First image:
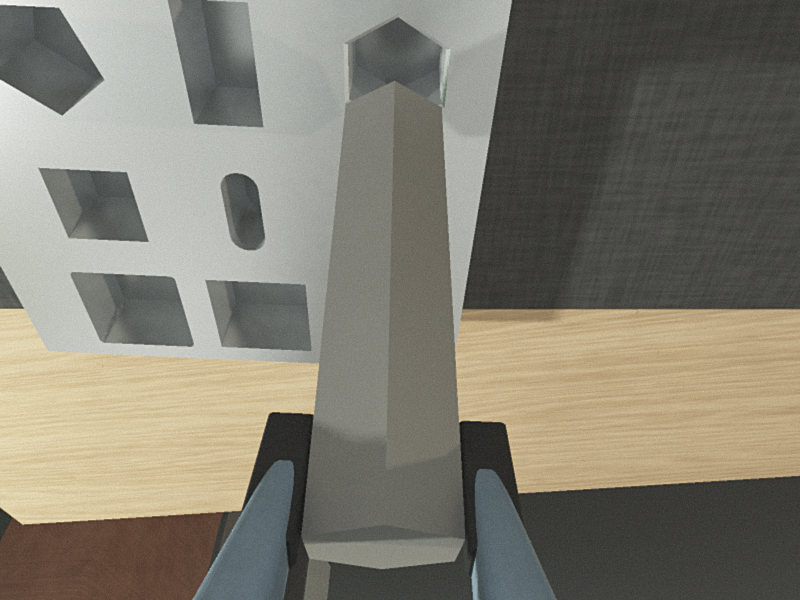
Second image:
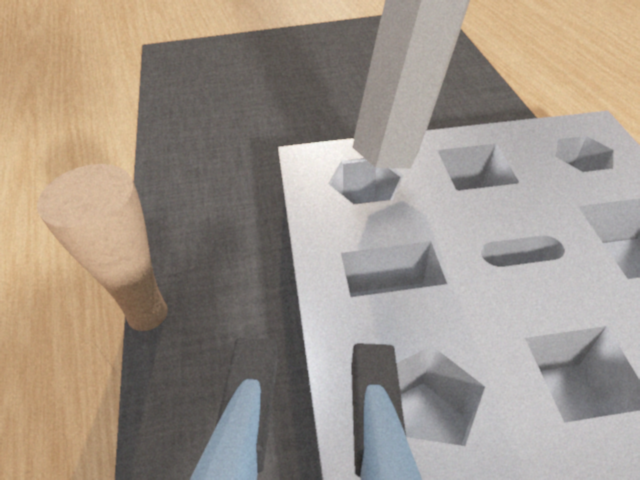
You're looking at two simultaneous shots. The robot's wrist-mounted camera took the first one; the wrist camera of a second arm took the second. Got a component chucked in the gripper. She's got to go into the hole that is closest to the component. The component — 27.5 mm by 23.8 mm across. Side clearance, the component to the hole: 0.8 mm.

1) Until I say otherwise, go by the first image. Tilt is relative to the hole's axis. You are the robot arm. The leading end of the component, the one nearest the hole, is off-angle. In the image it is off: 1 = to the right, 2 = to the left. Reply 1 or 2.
2

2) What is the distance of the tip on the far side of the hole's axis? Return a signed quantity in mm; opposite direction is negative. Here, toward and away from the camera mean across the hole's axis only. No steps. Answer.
7.5

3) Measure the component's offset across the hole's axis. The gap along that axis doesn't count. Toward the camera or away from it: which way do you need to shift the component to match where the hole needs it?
Toward

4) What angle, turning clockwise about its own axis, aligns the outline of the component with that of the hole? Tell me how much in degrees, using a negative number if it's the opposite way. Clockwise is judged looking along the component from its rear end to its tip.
0

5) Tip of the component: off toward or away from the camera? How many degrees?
Toward, 10°

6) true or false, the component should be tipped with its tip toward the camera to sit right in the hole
false
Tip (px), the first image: [393, 128]
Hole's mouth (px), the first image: [395, 76]
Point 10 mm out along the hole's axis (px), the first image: [394, 92]
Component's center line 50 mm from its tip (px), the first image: [389, 282]
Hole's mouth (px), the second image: [365, 179]
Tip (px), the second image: [386, 149]
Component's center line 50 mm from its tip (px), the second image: [422, 20]
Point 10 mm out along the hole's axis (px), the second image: [366, 160]
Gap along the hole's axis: 14.3 mm
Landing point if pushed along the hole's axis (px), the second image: [383, 177]
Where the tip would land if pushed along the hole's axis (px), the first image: [394, 103]
